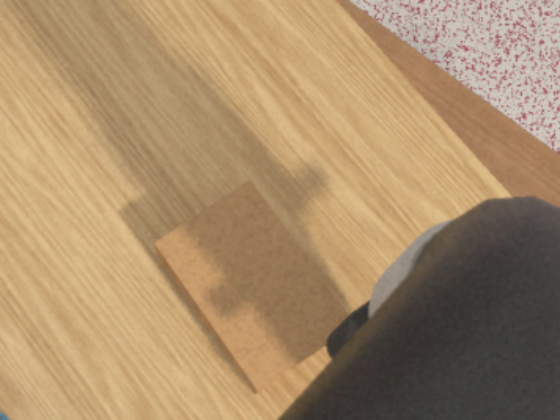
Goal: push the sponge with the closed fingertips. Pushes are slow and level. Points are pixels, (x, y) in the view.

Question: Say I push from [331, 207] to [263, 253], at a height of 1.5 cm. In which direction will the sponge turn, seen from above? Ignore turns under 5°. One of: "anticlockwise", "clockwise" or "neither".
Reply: anticlockwise
